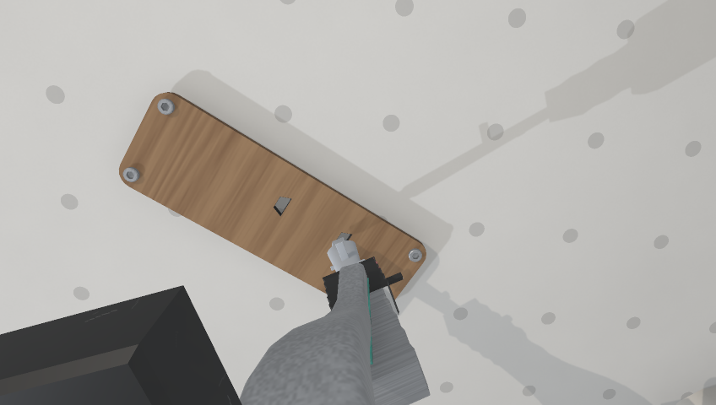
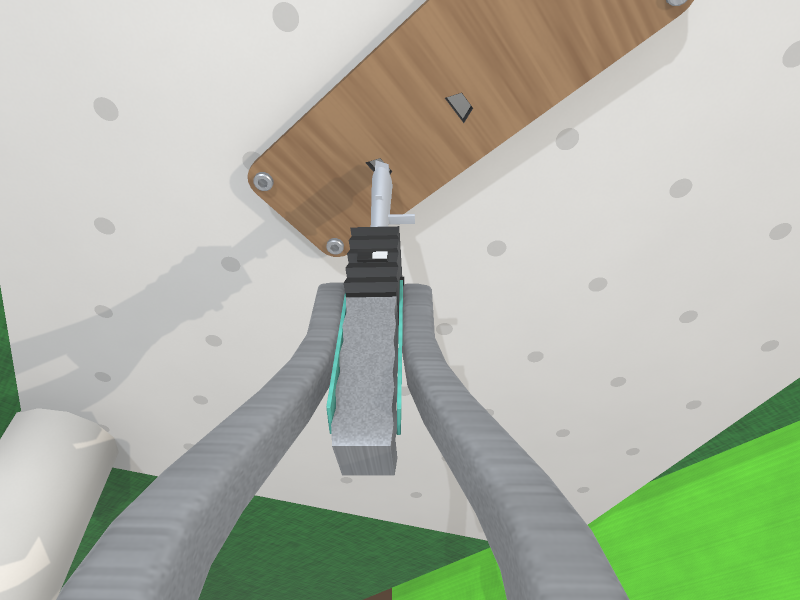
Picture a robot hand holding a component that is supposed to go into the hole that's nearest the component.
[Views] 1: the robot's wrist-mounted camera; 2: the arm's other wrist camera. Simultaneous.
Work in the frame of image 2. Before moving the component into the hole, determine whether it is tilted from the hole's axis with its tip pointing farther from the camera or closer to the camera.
closer
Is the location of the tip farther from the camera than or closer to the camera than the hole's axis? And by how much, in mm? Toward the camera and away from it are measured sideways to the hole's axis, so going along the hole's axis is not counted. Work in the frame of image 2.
1.3 mm closer
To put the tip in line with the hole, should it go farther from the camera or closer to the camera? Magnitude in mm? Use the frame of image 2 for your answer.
1.3 mm farther
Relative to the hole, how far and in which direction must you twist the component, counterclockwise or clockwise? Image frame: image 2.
Twist it 37° counterclockwise.
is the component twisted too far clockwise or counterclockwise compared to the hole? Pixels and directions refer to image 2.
clockwise
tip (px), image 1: [339, 242]
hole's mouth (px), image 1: [342, 240]
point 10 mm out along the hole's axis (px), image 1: [342, 250]
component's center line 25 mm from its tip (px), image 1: [348, 268]
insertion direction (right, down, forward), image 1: [-0.04, -0.32, 0.95]
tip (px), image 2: [383, 171]
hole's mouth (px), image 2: [380, 169]
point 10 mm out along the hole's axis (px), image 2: [379, 184]
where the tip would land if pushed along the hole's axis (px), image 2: [383, 165]
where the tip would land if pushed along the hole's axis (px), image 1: [339, 239]
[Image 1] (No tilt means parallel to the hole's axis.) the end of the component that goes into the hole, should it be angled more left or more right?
right
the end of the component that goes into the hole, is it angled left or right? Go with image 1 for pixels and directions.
left
